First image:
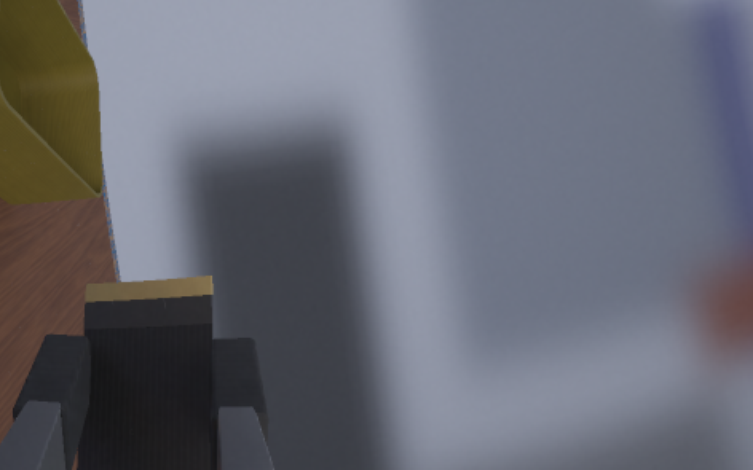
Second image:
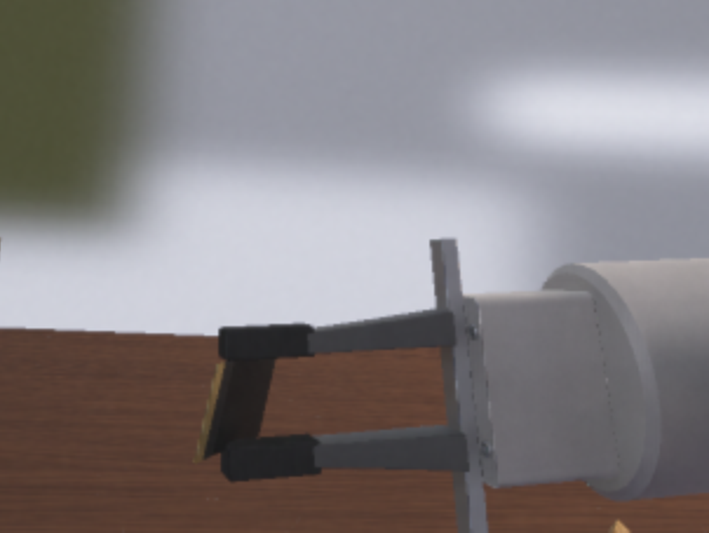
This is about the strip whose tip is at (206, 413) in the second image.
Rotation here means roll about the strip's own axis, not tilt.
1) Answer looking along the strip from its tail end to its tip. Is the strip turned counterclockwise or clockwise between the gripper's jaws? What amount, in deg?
Counterclockwise, 17 deg
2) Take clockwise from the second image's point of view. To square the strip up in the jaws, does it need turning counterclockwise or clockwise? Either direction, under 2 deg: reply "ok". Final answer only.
Counterclockwise
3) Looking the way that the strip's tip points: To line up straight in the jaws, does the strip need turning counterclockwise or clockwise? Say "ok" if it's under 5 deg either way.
Clockwise
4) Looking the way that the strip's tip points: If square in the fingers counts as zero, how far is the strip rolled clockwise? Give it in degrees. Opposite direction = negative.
-17
